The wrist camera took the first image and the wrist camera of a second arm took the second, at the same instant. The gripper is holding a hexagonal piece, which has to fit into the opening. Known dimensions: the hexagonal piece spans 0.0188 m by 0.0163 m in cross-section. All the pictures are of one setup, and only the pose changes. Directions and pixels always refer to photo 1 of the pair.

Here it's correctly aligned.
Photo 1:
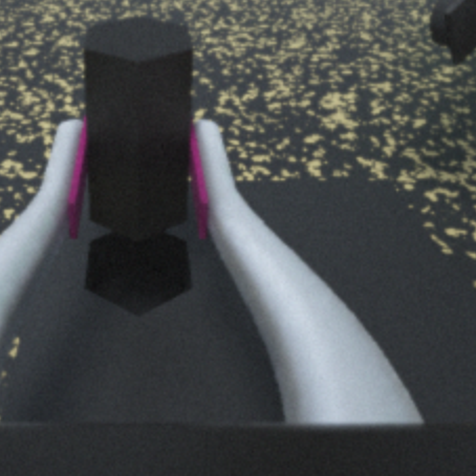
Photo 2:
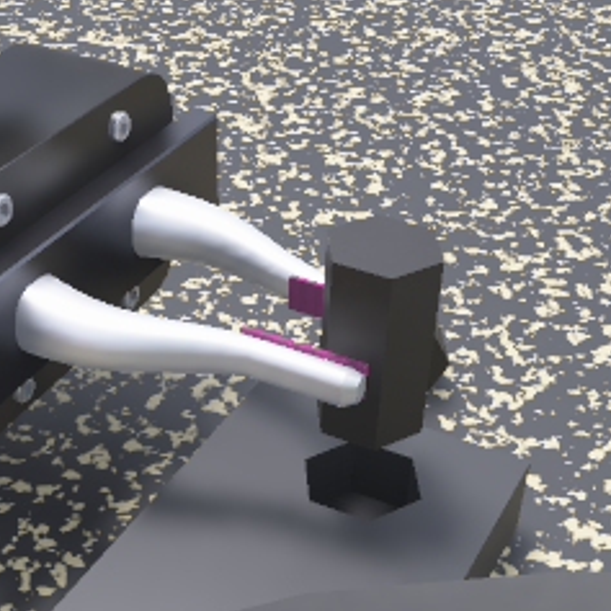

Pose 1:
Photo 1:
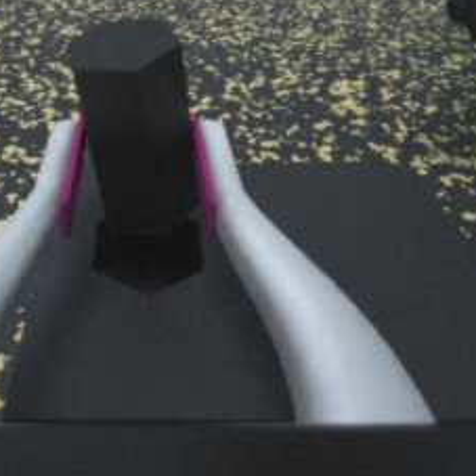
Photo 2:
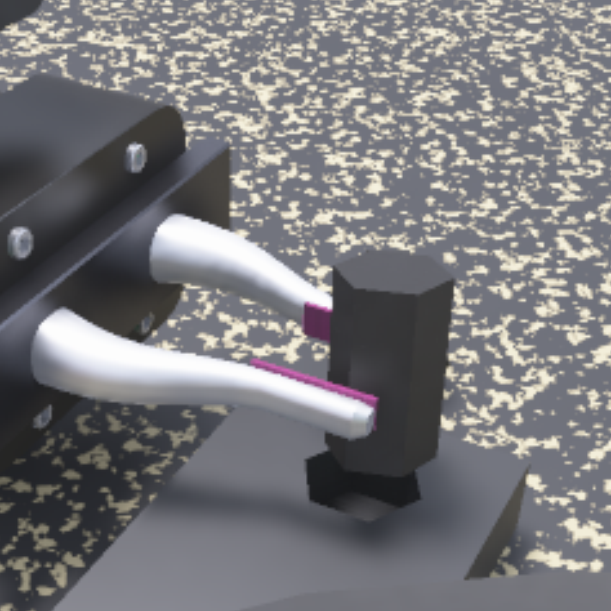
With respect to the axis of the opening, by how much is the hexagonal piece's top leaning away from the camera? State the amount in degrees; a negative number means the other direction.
-5

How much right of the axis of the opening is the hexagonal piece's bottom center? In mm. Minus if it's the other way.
+0.1

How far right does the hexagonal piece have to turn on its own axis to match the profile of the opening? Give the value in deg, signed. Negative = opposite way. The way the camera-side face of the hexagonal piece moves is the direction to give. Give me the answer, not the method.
-15

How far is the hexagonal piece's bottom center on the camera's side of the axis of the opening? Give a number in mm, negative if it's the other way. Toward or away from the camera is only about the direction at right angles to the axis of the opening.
-2.8

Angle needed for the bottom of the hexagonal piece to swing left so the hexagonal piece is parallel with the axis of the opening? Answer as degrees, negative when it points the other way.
+8

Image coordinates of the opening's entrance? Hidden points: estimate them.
x=148, y=244

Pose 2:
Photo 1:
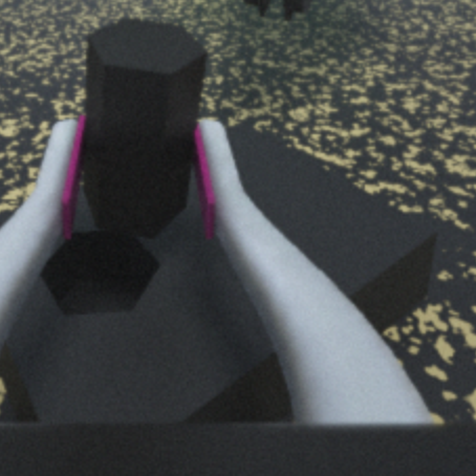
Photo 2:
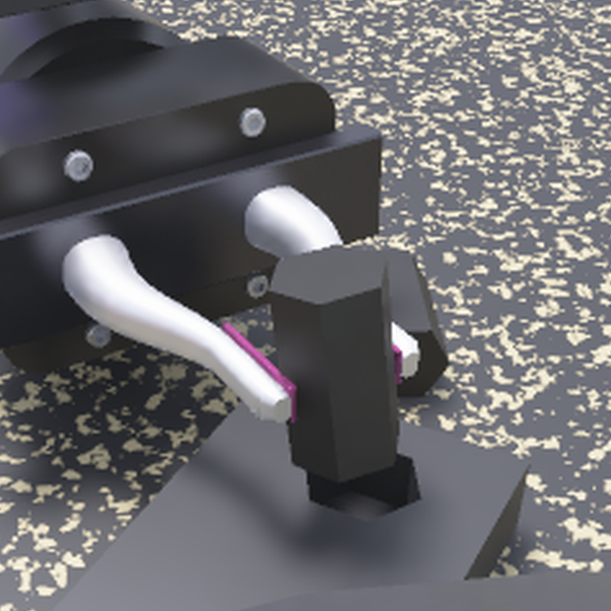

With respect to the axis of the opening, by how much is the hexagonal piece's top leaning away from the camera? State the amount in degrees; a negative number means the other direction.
-8

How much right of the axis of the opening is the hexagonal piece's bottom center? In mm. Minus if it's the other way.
+6.6

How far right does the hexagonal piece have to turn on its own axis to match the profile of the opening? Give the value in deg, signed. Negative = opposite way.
+12

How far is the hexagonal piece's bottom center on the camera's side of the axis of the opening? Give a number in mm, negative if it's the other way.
-3.1

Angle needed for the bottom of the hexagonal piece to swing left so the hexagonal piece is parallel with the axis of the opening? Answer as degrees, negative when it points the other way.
-5

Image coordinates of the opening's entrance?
x=99, y=267

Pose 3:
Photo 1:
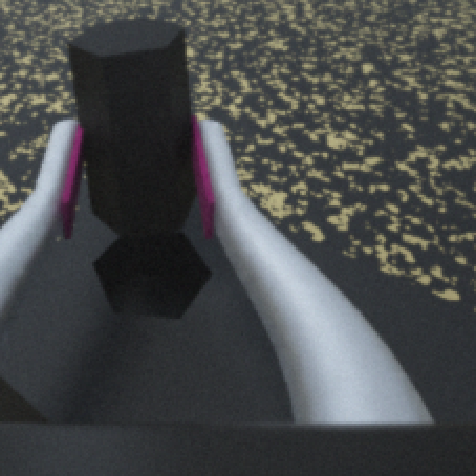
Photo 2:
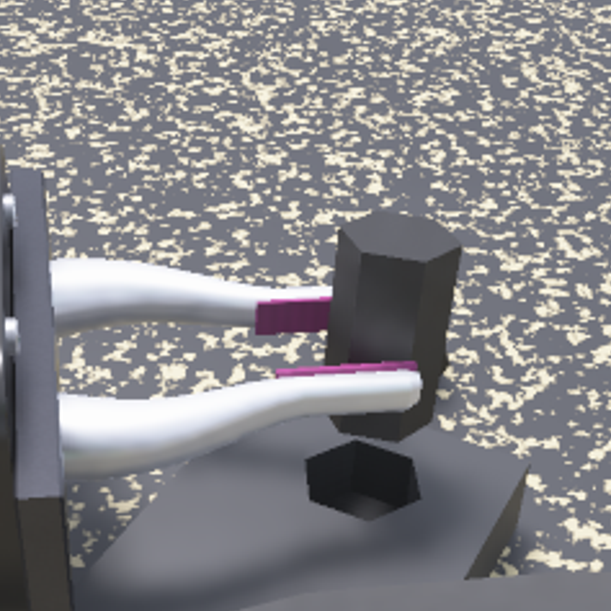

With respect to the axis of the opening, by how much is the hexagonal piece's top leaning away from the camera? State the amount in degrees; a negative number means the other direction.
+3

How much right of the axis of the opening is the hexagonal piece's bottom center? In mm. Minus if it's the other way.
-1.1

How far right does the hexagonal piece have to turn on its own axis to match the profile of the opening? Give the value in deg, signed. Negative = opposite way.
-15

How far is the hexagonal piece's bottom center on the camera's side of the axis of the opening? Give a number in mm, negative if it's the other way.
-1.5

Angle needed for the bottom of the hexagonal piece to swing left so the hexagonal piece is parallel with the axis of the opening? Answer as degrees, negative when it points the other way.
+5

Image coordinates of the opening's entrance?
x=151, y=268

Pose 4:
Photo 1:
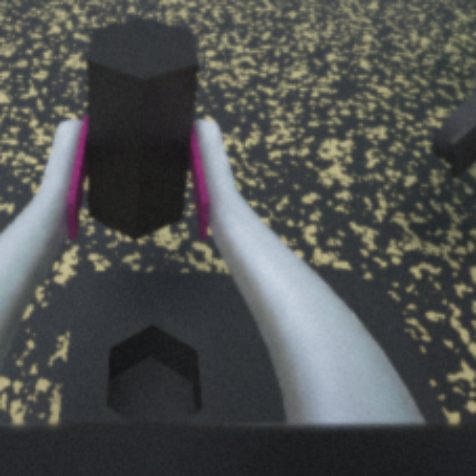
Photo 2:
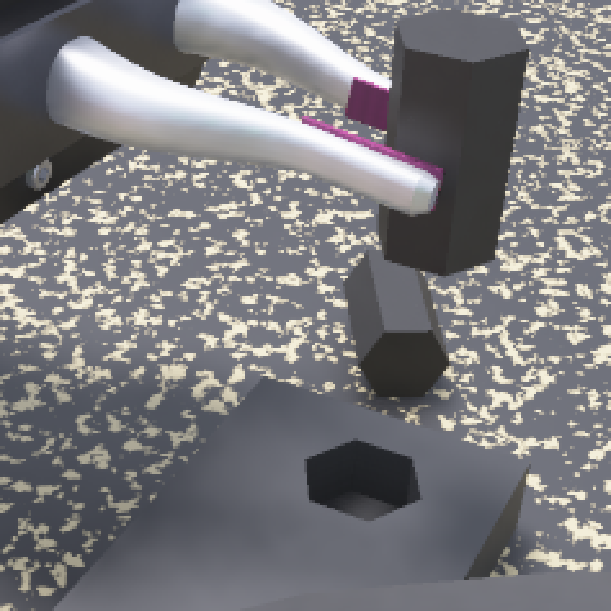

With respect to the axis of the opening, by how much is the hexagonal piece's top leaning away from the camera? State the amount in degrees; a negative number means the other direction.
0

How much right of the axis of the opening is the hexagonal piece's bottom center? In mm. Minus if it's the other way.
-5.9

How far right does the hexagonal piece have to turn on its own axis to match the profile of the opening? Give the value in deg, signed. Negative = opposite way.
0

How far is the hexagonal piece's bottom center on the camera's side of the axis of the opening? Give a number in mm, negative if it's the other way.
-5.4

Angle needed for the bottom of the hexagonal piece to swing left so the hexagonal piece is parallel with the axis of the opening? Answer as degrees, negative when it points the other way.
0

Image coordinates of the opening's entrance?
x=154, y=376
